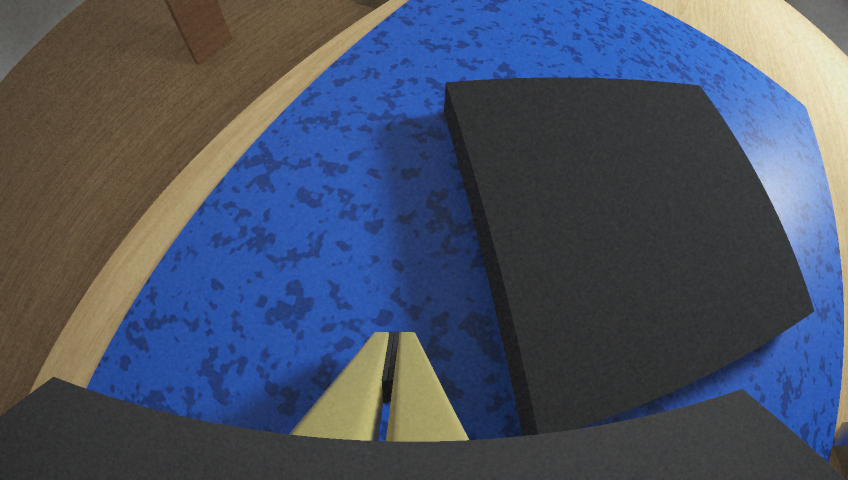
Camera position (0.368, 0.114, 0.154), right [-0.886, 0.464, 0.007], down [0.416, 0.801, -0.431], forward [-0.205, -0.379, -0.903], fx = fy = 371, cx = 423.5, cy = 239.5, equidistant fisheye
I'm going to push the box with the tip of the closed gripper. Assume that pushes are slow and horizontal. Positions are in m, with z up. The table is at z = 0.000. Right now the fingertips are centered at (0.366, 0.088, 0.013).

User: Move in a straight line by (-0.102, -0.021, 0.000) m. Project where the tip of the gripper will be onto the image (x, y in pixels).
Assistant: (570, 197)

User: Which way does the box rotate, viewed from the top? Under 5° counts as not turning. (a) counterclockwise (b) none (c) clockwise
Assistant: c
